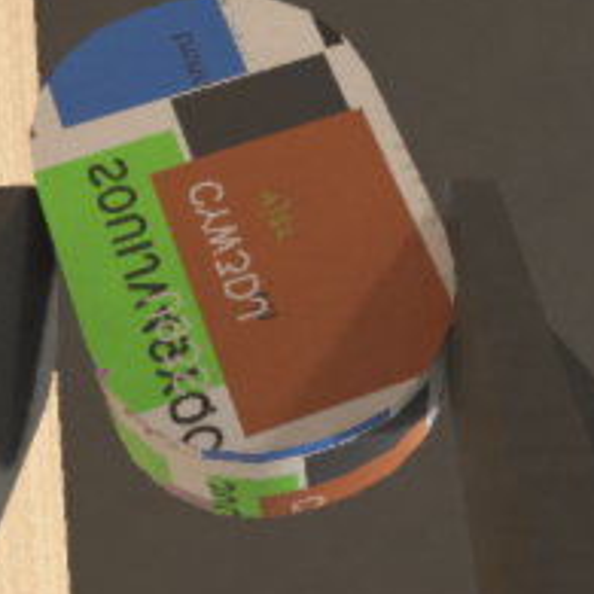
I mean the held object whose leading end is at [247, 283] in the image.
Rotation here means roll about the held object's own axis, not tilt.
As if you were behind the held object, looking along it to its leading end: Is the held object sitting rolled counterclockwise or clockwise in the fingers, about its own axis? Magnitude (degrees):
Counterclockwise, 19.8 degrees

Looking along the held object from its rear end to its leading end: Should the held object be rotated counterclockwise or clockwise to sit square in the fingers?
Clockwise

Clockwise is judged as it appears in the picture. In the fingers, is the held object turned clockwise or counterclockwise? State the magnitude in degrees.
Counterclockwise, 19.8 degrees

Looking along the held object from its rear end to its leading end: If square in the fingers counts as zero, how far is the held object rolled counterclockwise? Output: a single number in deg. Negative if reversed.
19.8
